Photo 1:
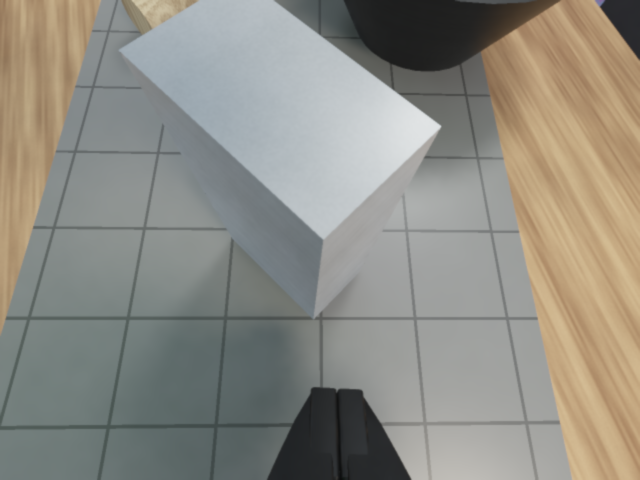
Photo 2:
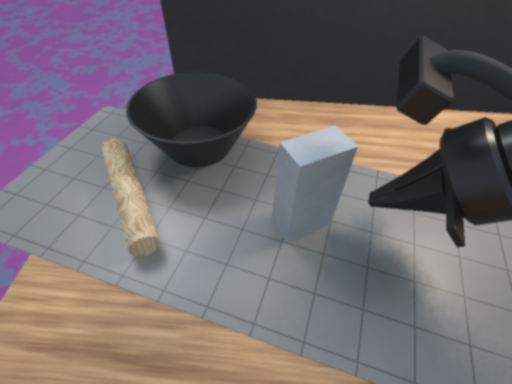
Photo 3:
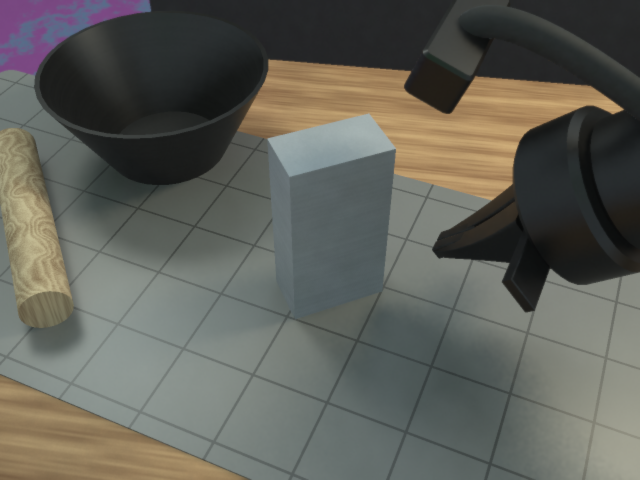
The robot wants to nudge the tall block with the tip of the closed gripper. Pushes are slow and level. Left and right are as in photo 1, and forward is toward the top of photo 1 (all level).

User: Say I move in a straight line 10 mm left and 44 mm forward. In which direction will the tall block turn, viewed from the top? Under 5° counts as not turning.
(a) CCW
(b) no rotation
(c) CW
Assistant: b
